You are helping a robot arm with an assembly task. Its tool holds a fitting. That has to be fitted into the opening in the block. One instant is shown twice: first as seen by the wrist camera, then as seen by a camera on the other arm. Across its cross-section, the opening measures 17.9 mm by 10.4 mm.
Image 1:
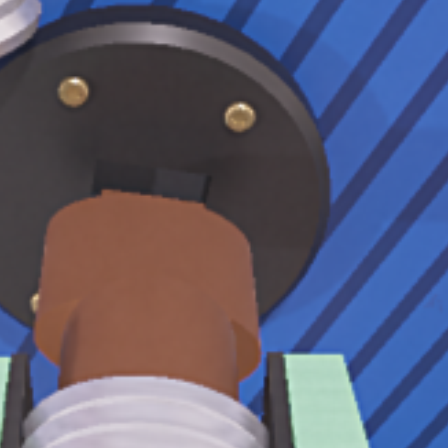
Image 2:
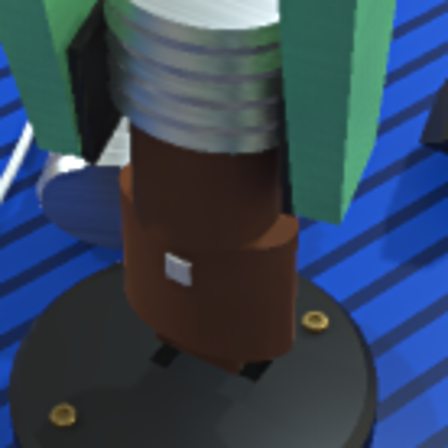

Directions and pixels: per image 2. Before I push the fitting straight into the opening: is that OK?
Yes. It's lined up and straight, so push it straight in.
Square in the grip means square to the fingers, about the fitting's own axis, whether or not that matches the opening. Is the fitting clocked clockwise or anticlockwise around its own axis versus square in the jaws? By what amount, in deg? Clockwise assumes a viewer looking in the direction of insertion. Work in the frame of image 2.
Clockwise, 10°
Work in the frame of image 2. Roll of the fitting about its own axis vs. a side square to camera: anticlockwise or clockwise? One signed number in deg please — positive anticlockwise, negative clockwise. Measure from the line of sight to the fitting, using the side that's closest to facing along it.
-32
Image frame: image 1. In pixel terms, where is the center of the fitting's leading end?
(149, 218)
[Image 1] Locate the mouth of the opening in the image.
(149, 196)
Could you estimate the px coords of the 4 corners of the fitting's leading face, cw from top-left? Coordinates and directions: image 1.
(104, 189), (202, 203), (192, 246), (97, 232)
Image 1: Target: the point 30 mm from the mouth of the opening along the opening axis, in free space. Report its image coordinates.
(148, 311)
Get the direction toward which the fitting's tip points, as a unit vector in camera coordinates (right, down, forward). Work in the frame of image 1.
[0.00, -0.60, 0.80]
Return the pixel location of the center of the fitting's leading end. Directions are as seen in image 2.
(209, 342)
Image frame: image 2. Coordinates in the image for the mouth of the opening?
(210, 360)
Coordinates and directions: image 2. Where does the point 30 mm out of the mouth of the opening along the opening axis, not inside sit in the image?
(209, 229)
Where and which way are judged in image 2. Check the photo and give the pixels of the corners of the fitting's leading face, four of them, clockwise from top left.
(183, 310), (260, 344), (236, 375), (158, 340)
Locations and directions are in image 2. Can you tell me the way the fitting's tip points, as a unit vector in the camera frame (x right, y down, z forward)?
[0.01, 0.78, 0.63]
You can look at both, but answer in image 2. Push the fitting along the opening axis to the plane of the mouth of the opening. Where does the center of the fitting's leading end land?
(209, 363)
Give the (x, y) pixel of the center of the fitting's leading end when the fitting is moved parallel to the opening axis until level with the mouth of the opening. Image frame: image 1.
(149, 200)
